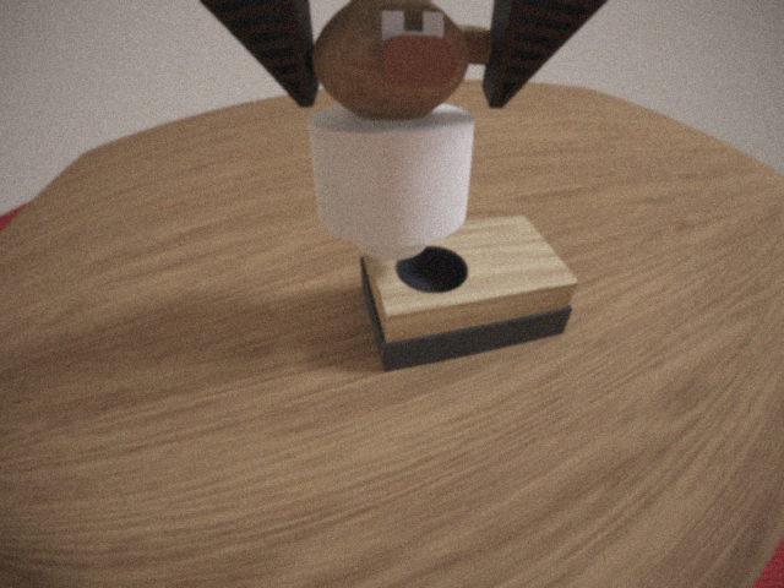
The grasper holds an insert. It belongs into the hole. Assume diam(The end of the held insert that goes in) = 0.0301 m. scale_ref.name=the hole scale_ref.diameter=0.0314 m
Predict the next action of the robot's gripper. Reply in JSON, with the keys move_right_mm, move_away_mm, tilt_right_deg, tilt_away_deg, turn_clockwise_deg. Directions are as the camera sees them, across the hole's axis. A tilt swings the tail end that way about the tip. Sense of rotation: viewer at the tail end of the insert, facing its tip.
{"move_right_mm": 17.7, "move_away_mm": 2.7, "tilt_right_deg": 1, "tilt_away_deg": -5, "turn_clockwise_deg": 0}

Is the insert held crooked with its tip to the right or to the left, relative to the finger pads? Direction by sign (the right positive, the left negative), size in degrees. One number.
0

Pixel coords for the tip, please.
(392, 240)

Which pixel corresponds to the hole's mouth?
(432, 267)

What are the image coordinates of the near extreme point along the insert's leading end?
(389, 260)

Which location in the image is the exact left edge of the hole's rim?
(397, 266)

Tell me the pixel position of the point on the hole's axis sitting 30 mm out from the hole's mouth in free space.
(436, 210)

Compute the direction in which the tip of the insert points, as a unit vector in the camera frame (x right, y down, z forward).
[0.01, 0.77, 0.64]

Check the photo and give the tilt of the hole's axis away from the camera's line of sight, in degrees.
50

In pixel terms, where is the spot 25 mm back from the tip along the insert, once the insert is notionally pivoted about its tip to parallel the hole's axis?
(392, 187)

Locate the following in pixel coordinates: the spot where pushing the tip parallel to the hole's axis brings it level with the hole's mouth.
(392, 269)

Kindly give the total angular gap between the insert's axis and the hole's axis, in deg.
5

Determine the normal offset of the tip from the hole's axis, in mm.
18
